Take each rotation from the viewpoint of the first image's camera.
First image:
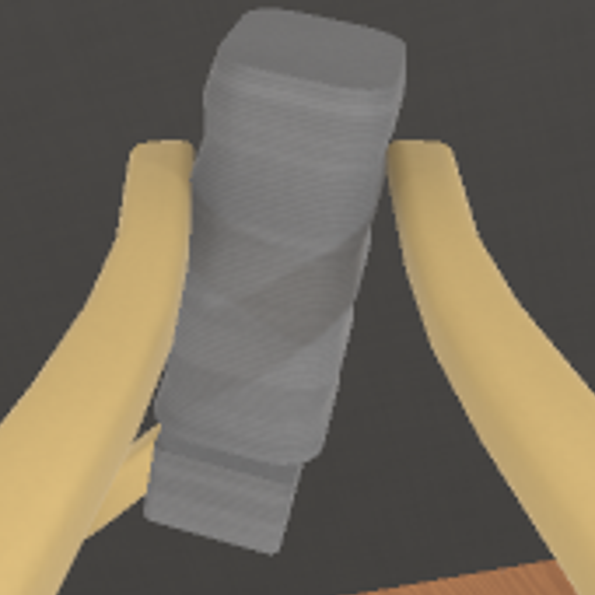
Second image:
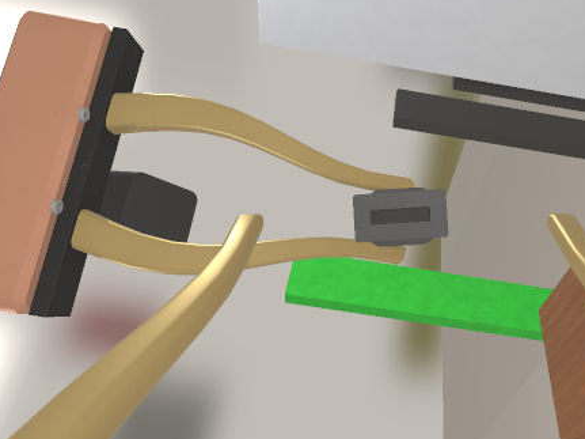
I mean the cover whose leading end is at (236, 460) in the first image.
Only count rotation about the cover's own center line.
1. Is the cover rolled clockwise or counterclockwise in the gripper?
Clockwise
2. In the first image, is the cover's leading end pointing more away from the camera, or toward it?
Away
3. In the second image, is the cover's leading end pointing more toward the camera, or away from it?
Toward
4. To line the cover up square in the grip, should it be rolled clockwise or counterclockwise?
Counterclockwise
